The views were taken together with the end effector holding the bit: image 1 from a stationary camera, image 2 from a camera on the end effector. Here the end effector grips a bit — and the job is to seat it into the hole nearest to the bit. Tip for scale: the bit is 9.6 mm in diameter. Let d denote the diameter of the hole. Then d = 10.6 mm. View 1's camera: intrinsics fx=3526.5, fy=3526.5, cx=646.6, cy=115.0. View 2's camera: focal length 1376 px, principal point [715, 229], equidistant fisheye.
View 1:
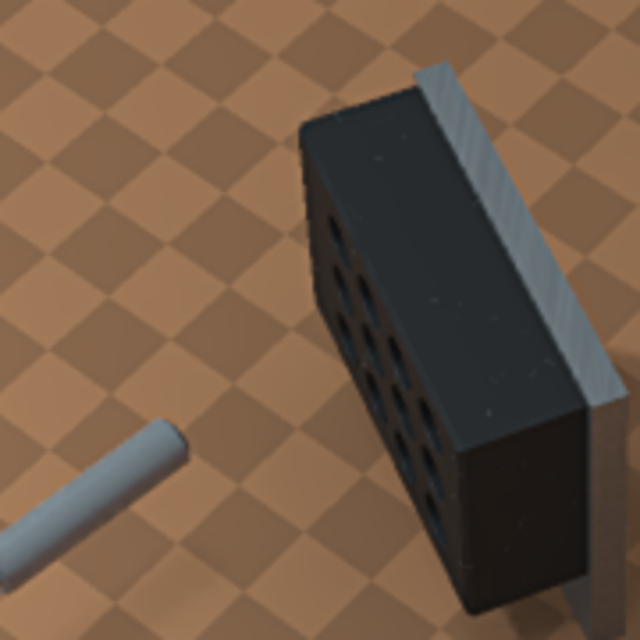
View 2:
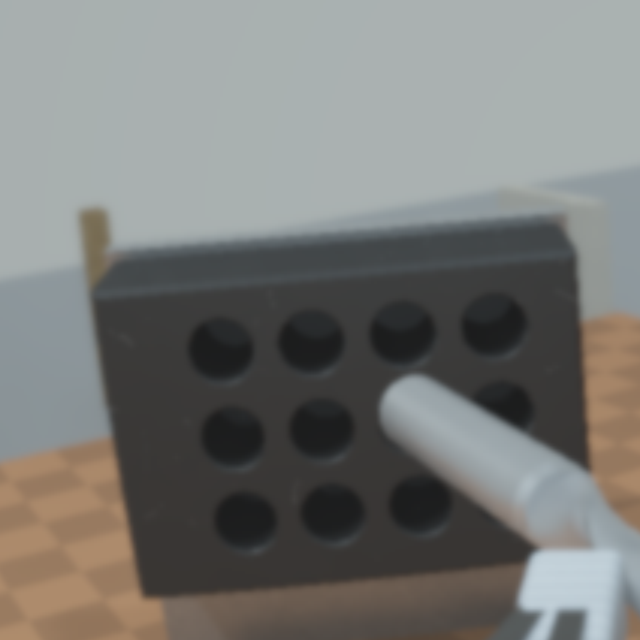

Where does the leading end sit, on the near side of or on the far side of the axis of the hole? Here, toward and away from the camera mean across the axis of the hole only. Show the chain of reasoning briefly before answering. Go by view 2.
View 2: leading end at [411, 409], hole at [403, 335]
View 1: leading end at [176, 437], hole at [398, 364]
Let g be the gap along the axis, d the offset away from view 2's camera, and s the offset to the right in view 2
s ≈ 0.0 mm
In view 2 it looks 9.8 mm out along the axis: 0.26 g + 0.96 d = 9.8
In view 1 it looks 40.8 mm out along the axis: 0.98 g + 0.15 d - 0.11 s = 40.8
Solving: g = 41.8 mm, d = -1.1 mm
Answer: near side
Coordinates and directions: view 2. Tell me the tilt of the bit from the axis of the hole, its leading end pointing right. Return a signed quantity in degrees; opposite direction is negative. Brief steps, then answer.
Leading end at [411, 409]
50 mm back along its center line: [600, 533]
If it were straight, that would be at [430, 570]
The difference has a component of 175.2 px right
At about 10.1 px/mm, that's 175.2 / 10.1 = 17.3 mm
Its back end leans asin(17.3 / 50) = 20° that way, so its leading end points left
Answer: -20
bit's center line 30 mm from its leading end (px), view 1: [40, 537]
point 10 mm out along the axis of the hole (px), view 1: [346, 382]
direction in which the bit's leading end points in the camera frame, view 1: [0.71, -0.53, 0.46]
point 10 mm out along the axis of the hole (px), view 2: [405, 352]
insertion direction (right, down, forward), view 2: [-0.25, -0.19, 0.95]
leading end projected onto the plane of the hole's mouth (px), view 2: [402, 327]
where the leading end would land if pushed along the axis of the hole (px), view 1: [398, 359]
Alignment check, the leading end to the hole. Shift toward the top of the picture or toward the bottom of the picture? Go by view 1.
down
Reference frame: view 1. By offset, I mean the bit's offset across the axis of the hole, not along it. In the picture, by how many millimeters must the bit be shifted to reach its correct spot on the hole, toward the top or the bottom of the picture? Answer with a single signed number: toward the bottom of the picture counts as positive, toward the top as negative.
+0.8 mm
